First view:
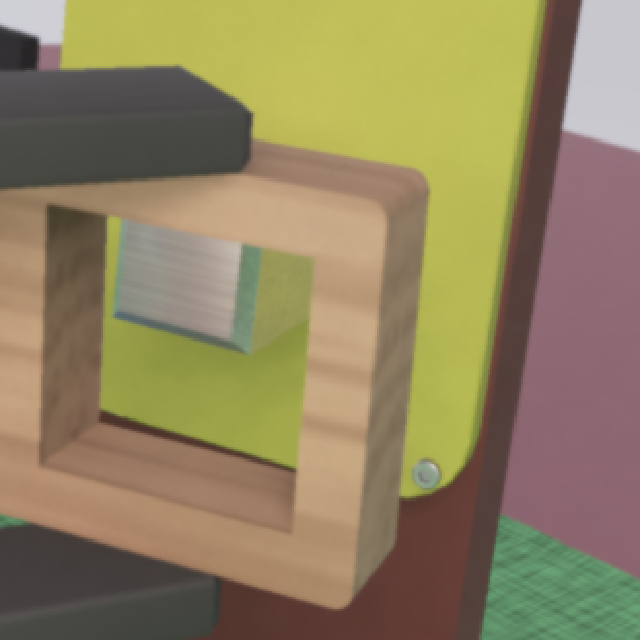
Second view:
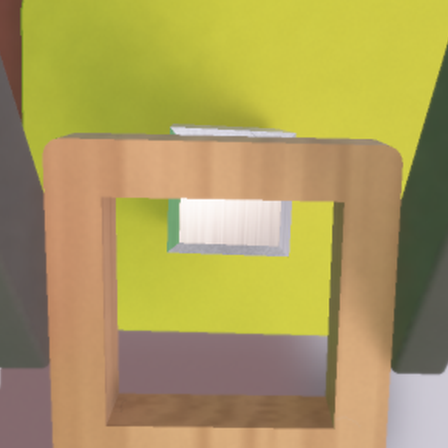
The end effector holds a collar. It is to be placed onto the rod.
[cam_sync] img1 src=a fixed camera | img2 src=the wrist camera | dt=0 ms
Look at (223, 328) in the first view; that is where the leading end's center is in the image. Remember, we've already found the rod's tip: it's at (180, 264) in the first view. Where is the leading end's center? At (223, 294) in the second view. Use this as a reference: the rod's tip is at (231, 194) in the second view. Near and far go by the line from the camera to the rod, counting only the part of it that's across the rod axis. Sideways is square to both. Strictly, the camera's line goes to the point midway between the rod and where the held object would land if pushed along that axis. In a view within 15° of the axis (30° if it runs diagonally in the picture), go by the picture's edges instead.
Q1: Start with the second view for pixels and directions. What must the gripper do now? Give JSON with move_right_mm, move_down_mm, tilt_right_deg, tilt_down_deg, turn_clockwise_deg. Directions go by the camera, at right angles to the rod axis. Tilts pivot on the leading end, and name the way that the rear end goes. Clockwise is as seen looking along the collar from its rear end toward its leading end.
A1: {"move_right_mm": 1.9, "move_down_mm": -13.6, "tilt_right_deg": 3, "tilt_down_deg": -1, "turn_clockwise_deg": 2}
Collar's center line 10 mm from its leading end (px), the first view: (185, 356)
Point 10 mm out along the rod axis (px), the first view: (141, 282)
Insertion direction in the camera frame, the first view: [0.41, -0.17, 0.89]
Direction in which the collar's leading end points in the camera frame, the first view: [0.39, -0.23, 0.89]
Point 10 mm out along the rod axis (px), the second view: (234, 200)
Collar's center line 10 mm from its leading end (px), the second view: (222, 310)
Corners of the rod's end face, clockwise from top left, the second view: (182, 140), (284, 145), (278, 246), (179, 242)
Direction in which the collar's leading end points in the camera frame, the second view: [-0.03, -0.25, 0.97]
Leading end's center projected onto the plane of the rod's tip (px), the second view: (220, 277)
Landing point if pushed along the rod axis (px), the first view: (275, 298)
